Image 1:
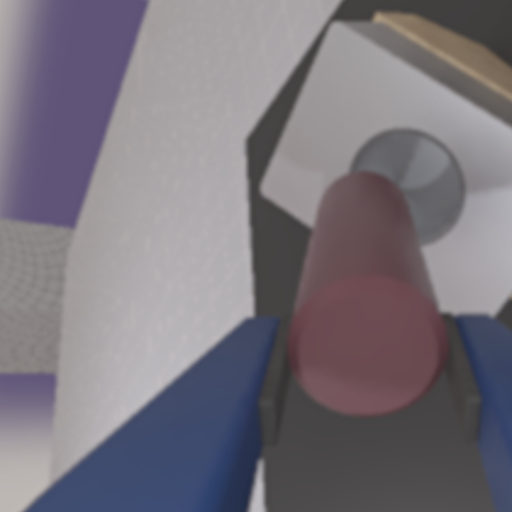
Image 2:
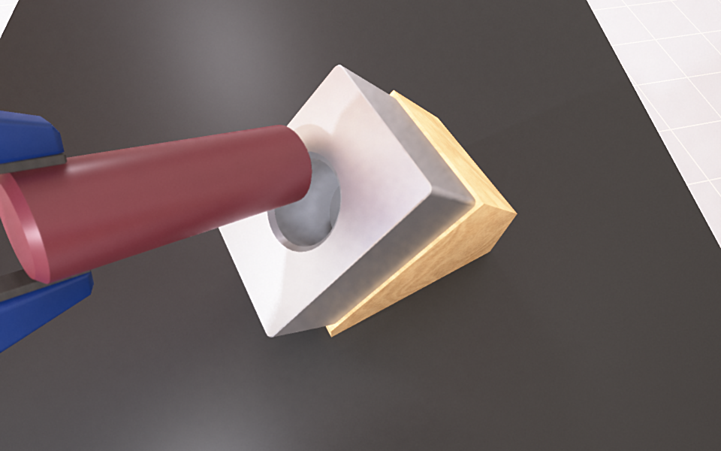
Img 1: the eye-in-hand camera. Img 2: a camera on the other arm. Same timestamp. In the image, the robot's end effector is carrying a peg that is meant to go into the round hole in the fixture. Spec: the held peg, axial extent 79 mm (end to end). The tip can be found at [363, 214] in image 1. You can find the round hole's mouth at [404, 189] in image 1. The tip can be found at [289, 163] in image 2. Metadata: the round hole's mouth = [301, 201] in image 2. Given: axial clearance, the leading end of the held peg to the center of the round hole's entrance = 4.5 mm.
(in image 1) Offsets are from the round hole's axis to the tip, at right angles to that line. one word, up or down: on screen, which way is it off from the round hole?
down
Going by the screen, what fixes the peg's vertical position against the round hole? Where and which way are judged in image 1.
Bring it higher
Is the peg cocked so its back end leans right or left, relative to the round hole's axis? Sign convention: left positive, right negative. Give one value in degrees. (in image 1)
-21.8
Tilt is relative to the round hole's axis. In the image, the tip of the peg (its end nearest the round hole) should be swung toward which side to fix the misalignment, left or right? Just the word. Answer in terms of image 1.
right
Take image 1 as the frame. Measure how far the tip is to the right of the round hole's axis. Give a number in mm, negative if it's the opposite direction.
-11.2
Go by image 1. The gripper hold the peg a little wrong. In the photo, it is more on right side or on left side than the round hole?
Left side
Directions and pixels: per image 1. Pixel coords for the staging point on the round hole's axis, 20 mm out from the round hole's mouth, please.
[381, 209]
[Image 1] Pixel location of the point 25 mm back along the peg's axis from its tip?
[364, 243]
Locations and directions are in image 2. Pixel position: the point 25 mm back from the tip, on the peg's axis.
[227, 178]
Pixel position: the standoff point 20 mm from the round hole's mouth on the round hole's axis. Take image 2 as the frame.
[258, 194]
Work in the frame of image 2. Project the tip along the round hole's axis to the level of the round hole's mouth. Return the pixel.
[298, 165]
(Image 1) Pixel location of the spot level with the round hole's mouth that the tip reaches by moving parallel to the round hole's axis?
[368, 210]
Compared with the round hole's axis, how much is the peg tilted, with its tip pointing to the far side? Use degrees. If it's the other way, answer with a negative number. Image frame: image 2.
-3.4
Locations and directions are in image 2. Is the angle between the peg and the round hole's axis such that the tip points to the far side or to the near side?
Near side
